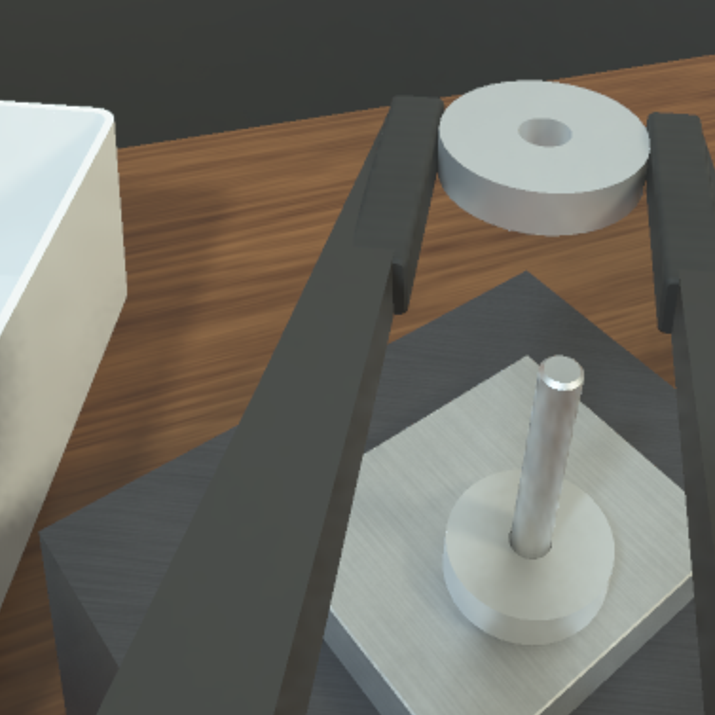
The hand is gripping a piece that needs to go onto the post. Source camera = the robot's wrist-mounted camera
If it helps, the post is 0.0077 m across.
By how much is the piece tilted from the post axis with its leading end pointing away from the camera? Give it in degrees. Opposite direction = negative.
-1
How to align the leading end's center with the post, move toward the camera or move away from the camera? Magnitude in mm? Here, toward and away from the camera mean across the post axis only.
2.4 mm toward
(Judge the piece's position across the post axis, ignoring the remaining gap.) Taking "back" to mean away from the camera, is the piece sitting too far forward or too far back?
too far back
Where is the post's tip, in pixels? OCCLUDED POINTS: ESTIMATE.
[562, 369]
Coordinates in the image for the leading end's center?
[540, 173]
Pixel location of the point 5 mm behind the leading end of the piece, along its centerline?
[543, 145]
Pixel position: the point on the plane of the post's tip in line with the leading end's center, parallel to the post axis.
[513, 349]
